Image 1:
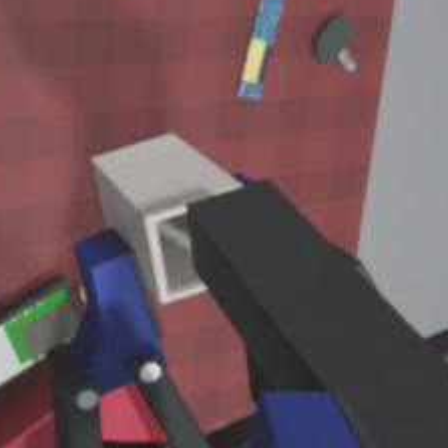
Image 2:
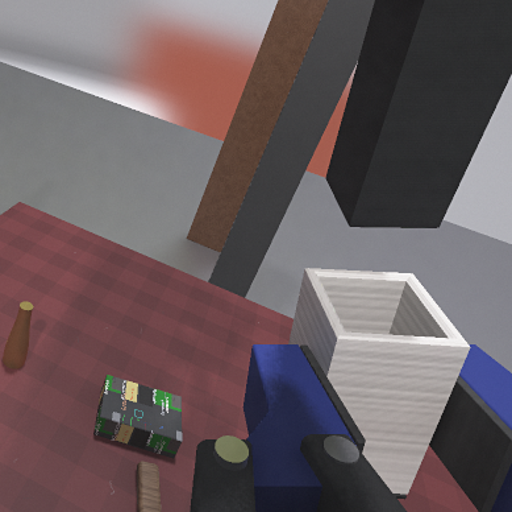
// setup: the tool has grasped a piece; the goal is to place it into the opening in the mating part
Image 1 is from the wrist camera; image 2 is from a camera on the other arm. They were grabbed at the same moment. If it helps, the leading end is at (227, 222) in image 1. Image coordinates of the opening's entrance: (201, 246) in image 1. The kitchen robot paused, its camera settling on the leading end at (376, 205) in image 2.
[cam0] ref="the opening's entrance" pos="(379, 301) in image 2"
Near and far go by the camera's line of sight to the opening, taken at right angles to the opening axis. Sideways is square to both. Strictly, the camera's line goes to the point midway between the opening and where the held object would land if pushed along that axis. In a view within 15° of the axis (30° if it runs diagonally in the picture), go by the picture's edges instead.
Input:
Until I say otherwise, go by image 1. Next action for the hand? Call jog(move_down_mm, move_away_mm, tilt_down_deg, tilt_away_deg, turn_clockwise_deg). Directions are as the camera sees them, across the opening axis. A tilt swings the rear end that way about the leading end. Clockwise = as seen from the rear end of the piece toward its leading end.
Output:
jog(6.6, 9.3, -7, -8, 1)
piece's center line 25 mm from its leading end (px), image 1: (298, 309)
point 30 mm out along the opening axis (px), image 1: (275, 320)
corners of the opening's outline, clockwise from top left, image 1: (156, 223), (234, 198), (244, 269), (169, 293)
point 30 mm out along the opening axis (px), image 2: (427, 144)
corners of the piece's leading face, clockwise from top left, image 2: (330, 184), (399, 185), (429, 228), (351, 227)
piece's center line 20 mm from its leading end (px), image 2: (412, 108)
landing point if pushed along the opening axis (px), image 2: (359, 266)
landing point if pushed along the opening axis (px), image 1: (196, 195)

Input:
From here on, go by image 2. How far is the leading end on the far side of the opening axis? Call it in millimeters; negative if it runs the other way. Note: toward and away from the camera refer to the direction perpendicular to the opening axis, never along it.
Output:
+10

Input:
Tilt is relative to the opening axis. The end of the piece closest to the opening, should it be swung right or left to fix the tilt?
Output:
It should be swung right.
